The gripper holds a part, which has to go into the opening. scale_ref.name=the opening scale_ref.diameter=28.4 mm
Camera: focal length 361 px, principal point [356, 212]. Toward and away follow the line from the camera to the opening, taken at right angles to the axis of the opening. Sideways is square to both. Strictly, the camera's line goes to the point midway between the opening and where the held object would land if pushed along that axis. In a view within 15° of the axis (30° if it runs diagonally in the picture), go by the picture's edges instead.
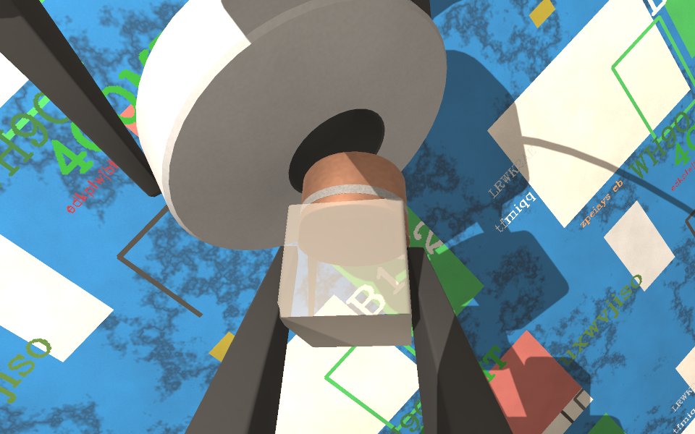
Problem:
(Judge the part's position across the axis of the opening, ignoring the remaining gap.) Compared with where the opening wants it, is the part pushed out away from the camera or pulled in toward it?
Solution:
Pulled in

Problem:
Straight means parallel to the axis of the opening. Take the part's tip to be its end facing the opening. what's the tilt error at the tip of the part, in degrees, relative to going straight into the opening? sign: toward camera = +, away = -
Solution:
-13°

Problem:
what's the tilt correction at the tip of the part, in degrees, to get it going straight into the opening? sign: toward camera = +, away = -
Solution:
+13°

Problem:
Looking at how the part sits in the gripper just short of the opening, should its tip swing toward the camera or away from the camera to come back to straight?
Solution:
Its tip should swing 13° toward the camera.

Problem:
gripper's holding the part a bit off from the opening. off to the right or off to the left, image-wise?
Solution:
to the left

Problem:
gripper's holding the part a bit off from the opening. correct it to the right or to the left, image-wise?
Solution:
to the right

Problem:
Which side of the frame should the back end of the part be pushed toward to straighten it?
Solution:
Right

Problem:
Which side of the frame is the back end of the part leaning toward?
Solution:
Left

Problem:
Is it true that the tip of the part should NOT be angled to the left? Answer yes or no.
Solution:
no
